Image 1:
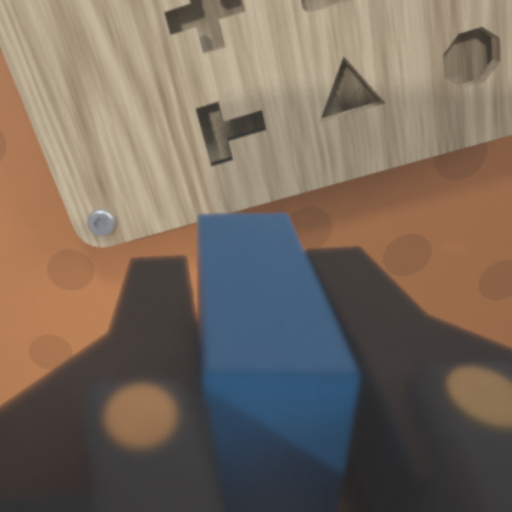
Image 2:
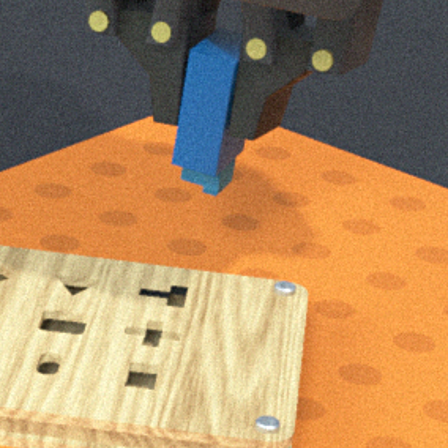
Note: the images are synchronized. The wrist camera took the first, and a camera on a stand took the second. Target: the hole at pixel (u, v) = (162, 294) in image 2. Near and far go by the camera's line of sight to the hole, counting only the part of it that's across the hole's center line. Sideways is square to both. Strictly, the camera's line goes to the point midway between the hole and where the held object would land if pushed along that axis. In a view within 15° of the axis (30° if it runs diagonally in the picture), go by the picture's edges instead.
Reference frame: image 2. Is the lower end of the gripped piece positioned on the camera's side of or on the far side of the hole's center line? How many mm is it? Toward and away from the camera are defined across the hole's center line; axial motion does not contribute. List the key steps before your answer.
Image 2: tip at (203, 183), hole at (162, 294)
Image 1: tip at (235, 258), hole at (233, 129)
Let g be the gap along the axis, d the offset away from image 2's camera, and s the offset to the right in image 2
s ≈ 6.8 mm
In image 2 it looks 26.4 mm out along the axis: 0.9 g + 0.44 d = 26.4
In image 1 it looks 15.3 mm out along the axis: 0.28 g + 0.93 d - 0.23 s = 15.3
Solving: g = 24.0 mm, d = 10.9 mm
Final answer: far side, 10.9 mm
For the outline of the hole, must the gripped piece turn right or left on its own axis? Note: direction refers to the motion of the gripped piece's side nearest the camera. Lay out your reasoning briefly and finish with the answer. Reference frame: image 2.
Across its tip, its midline runs from (183, 177) to (223, 189)
Matched to the hole, that would run from (182, 179) to (224, 187)
So it's rolled about 15° left
Final answer: right
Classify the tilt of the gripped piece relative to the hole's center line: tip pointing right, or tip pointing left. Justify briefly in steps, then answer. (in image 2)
Tip at (203, 183)
30 mm back along its center line: (224, 62)
If it were straight, that would be at (215, 61)
The difference has a component of 8.7 px right
At about 4.45 px/mm, that's 8.7 / 4.45 = 2.0 mm
Its rear end leans asin(2.0 / 30) = 4° that way, so its tip points left
Final answer: left
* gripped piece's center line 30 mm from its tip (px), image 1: (265, 427)
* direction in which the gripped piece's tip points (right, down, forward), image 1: [0.06, -0.42, 0.91]
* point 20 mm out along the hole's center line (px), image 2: (170, 215)
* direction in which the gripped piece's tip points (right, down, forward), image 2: [-0.16, 0.90, 0.41]
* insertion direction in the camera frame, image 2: [-0.09, 0.91, 0.40]
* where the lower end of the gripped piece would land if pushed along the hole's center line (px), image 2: (193, 276)
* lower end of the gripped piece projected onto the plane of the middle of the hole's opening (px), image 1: (215, 197)
